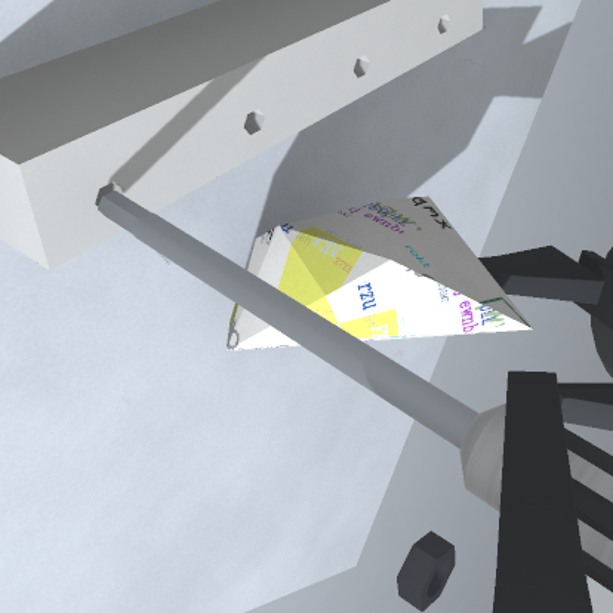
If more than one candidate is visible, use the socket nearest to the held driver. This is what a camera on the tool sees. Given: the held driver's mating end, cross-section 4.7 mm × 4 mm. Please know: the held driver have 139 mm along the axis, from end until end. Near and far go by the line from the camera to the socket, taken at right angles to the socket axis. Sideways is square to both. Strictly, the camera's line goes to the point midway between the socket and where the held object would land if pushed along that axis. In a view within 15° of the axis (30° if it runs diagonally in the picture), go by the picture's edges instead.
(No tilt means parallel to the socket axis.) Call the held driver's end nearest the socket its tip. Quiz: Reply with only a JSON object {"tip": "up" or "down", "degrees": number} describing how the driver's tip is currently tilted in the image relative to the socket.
{"tip": "up", "degrees": 3}
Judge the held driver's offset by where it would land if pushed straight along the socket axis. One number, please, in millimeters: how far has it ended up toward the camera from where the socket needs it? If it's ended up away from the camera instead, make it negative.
+0.9 mm
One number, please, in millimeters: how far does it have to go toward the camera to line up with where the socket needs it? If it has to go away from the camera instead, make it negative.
-0.9 mm
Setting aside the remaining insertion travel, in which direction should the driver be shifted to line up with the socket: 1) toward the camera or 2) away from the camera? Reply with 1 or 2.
2
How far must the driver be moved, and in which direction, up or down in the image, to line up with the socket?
0.9 mm up
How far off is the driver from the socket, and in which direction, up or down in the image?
0.9 mm down
